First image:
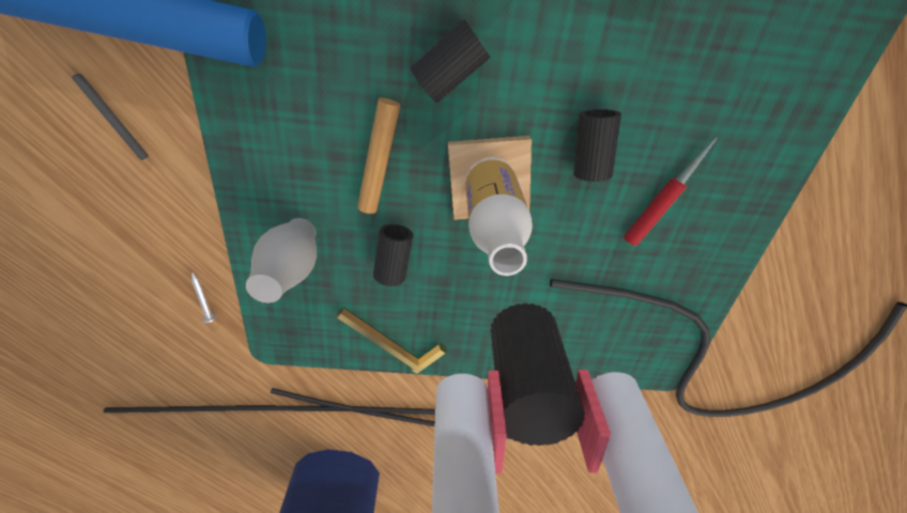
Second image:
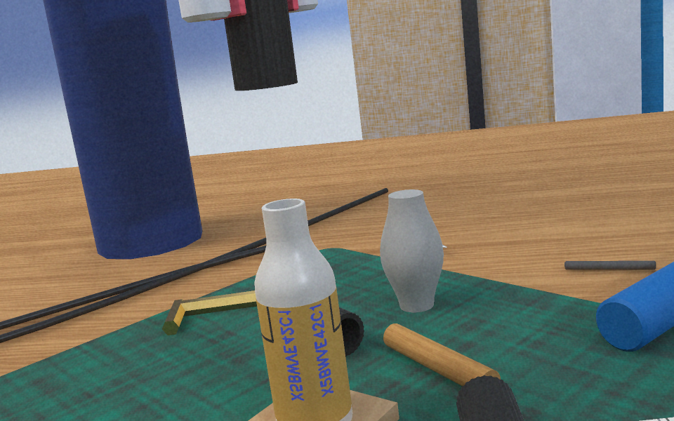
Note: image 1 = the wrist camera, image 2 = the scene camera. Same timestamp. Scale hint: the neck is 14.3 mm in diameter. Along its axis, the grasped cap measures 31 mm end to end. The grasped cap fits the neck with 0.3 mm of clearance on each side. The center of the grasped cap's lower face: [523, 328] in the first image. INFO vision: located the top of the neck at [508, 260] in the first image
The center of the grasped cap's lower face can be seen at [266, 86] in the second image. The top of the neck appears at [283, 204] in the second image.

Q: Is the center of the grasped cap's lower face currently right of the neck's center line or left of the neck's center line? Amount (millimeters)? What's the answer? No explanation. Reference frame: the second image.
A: right, 0.2 mm

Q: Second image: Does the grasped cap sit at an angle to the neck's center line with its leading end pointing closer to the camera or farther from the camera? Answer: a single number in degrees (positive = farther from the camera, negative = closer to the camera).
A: -0.3
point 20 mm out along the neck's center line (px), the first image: [515, 292]
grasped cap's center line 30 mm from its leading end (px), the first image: [541, 415]
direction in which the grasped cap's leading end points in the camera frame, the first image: [0.00, -0.53, 0.85]
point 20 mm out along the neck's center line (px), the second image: [274, 144]
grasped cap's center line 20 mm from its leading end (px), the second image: [257, 20]
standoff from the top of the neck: 38.3 mm
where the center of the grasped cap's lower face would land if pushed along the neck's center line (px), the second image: [283, 204]
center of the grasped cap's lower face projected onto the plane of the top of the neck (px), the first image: [508, 259]
